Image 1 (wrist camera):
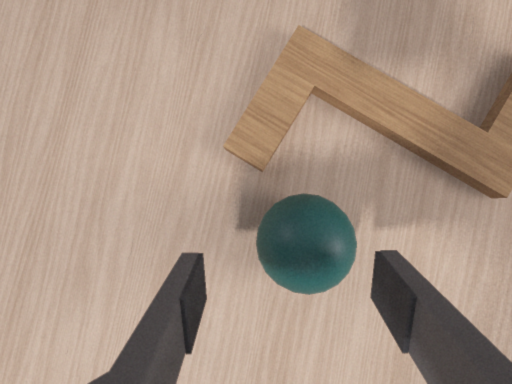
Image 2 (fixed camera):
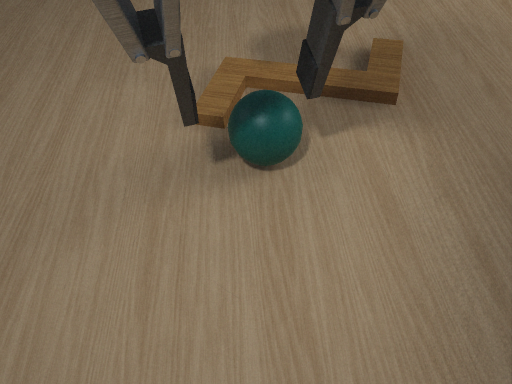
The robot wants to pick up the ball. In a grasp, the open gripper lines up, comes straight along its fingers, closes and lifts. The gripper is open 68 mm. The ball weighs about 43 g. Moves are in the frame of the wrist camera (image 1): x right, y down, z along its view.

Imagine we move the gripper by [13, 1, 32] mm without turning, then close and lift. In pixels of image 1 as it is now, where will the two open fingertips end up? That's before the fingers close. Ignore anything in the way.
[240, 260] and [371, 259]

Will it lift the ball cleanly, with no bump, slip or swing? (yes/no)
yes

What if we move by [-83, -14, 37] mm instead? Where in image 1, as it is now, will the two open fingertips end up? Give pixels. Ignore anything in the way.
[62, 229] and [188, 227]

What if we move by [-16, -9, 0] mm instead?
[166, 253] and [333, 251]

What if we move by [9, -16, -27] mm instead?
[218, 251] and [434, 249]

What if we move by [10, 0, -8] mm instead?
[227, 282] and [407, 280]
